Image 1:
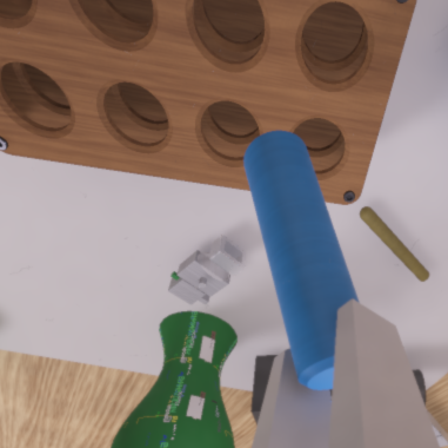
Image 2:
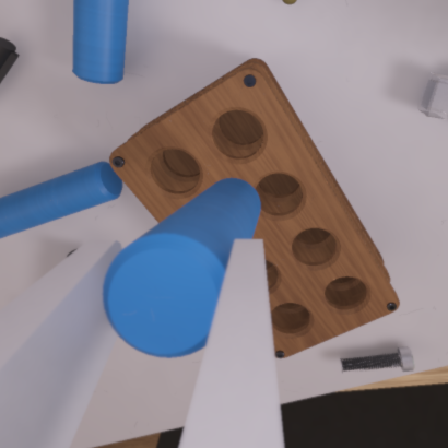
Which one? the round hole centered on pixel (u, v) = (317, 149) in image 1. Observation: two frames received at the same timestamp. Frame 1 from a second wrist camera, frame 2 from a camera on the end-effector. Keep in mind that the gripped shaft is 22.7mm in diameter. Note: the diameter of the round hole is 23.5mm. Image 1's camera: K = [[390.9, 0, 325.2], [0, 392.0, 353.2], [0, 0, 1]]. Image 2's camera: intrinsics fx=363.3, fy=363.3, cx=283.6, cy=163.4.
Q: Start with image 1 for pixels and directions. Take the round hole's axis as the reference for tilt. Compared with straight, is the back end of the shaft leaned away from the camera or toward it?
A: Away from the camera

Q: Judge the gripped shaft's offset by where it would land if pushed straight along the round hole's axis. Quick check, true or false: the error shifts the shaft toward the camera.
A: True

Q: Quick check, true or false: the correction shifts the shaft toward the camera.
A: False

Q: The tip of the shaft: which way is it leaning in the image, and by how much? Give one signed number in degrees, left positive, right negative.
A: 14°

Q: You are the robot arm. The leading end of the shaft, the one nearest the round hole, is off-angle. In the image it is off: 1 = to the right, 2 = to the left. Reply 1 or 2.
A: 2

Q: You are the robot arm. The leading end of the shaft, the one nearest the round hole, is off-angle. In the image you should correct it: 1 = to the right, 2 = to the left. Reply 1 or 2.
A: 1

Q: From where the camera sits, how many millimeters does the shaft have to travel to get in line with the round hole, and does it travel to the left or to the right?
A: 16.0 mm, to the right

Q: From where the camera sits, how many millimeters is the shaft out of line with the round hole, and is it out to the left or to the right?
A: 16.0 mm, to the left

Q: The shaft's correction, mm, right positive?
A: 16.0 mm
